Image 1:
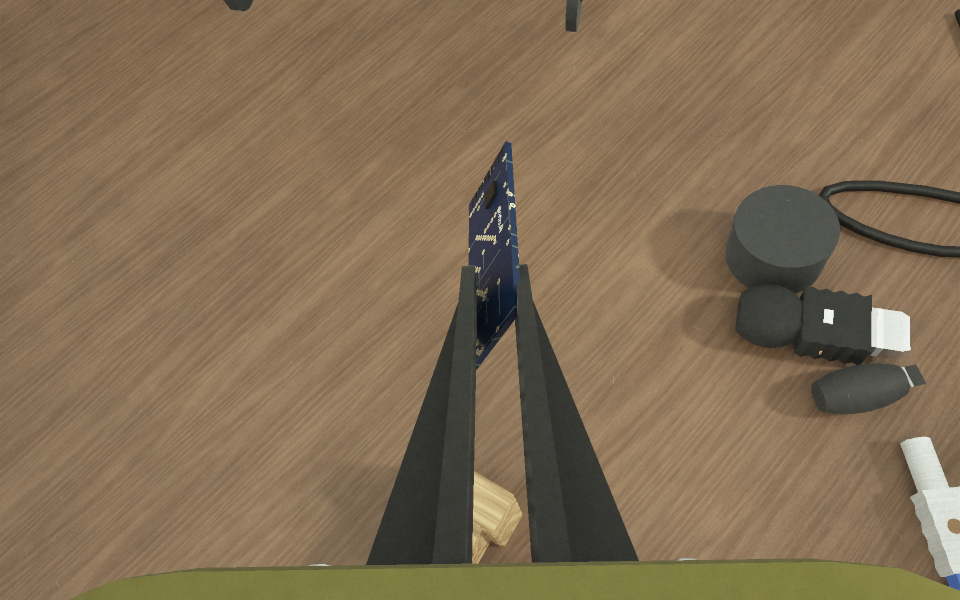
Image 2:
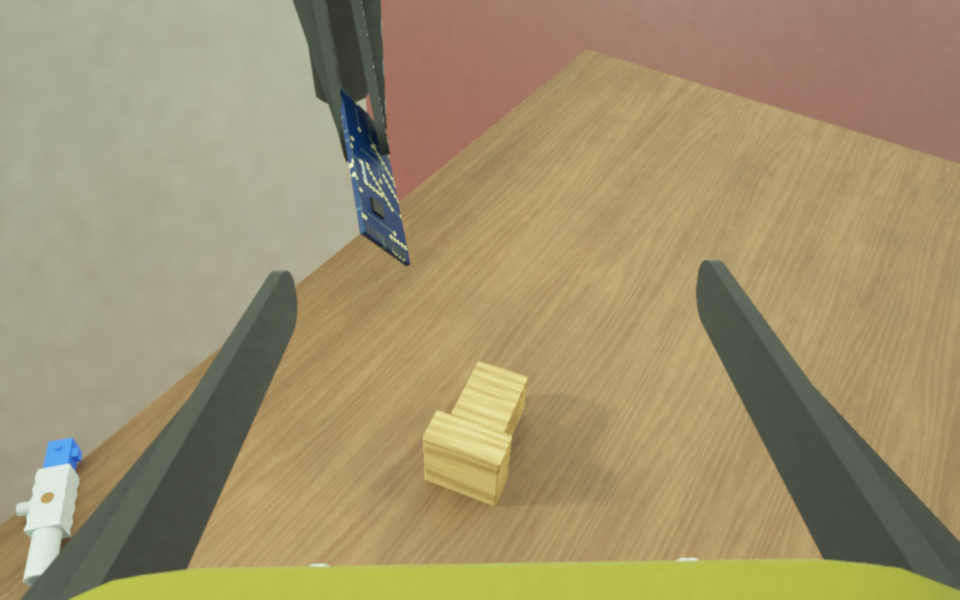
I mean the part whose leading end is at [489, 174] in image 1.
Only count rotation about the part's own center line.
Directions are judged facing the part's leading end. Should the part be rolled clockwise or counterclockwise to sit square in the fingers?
clockwise
